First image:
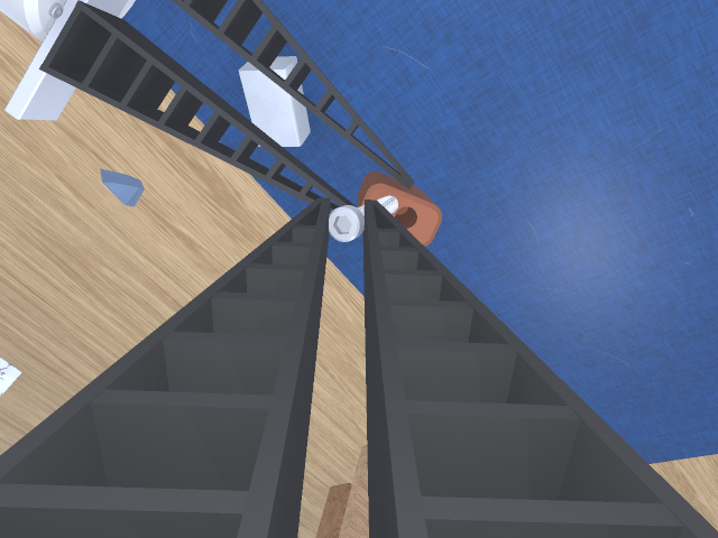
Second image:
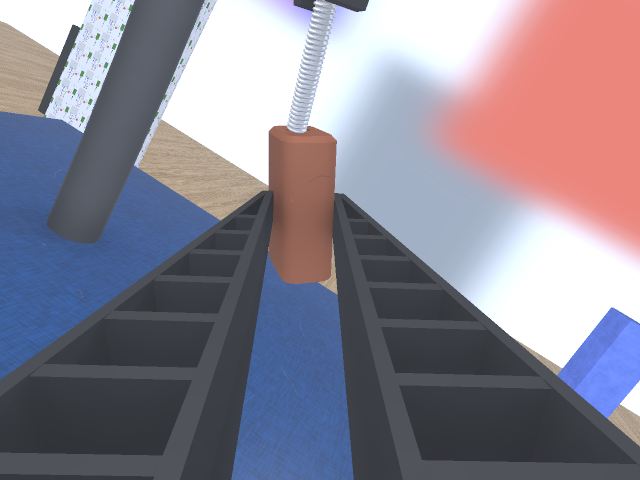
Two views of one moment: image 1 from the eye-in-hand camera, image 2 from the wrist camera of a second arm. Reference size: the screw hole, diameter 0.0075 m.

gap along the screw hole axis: 1 mm
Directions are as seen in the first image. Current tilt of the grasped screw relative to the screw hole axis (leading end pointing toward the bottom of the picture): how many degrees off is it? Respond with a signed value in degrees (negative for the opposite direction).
1
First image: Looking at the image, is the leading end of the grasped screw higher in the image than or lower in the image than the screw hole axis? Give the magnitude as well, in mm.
higher, 5 mm
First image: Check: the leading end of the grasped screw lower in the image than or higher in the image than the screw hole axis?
higher
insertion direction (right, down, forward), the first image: [-0.01, -0.28, 0.96]
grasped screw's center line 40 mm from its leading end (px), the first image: [346, 223]
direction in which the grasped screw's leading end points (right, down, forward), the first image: [0.35, -0.24, 0.91]
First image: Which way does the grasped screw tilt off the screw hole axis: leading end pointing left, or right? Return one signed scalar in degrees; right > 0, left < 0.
21
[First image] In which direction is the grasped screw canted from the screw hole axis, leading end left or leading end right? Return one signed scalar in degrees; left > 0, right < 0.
-21
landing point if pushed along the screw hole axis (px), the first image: [390, 203]
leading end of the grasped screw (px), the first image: [390, 204]
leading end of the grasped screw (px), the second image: [296, 128]
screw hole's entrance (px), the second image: [298, 129]
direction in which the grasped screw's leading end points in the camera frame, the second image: [-0.24, 0.77, 0.59]
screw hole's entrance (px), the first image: [406, 217]
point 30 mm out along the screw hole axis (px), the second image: [299, 19]
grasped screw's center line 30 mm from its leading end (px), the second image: [322, 18]
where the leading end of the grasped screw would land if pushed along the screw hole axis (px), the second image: [296, 132]
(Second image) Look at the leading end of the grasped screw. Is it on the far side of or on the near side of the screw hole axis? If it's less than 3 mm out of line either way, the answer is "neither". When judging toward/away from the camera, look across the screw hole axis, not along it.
near side
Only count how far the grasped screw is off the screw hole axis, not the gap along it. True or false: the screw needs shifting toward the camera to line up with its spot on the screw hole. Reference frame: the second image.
False
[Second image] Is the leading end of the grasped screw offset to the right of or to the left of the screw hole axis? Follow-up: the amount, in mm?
left, 1 mm
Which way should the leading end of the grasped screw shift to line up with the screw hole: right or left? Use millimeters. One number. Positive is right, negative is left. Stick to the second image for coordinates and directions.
1
